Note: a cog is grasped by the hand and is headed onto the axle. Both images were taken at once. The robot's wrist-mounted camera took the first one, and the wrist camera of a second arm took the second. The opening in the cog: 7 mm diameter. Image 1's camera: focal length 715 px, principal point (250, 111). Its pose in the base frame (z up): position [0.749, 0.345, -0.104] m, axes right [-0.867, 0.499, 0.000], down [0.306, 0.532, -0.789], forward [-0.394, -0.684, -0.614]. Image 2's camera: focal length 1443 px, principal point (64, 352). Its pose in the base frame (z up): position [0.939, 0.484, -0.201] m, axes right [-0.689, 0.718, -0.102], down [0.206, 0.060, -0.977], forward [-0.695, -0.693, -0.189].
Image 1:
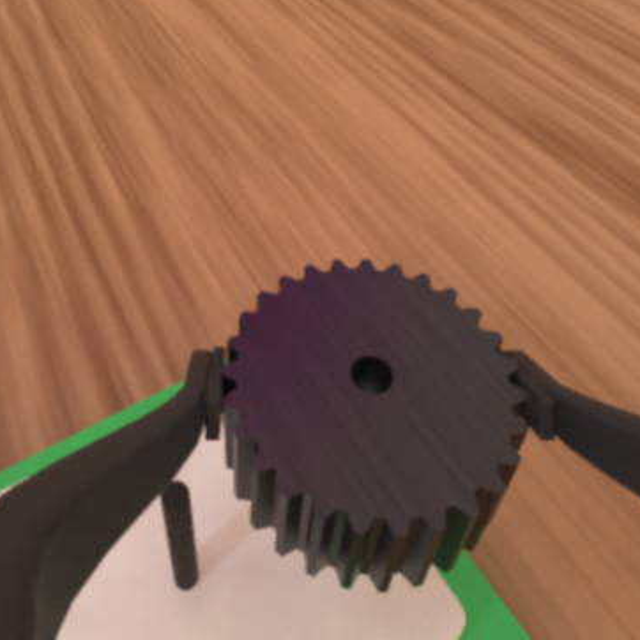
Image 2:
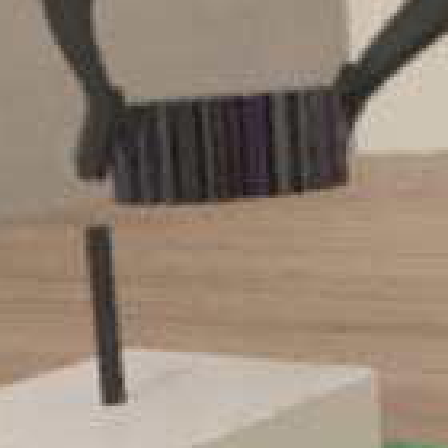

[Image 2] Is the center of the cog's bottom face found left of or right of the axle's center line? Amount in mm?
right, 27.5 mm
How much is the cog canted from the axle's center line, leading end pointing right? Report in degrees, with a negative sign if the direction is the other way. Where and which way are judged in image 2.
-1
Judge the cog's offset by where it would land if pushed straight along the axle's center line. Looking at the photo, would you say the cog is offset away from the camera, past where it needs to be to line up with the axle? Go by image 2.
Yes
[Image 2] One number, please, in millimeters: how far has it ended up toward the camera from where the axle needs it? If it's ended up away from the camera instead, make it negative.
-19.3 mm
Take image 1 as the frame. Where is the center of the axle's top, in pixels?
(175, 495)
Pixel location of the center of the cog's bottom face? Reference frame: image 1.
(359, 437)
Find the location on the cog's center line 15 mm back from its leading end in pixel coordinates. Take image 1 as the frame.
(368, 391)
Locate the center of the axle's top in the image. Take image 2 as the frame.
(96, 227)
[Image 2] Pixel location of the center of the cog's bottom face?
(230, 191)
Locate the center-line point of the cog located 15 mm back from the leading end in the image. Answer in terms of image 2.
(225, 119)
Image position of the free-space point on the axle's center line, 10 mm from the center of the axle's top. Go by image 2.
(91, 176)
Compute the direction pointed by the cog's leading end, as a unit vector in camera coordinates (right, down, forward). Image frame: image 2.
[0.09, 0.98, 0.19]
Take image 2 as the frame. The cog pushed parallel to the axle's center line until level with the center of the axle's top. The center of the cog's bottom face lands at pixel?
(231, 204)
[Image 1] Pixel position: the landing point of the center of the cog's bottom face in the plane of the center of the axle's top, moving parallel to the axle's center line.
(357, 444)
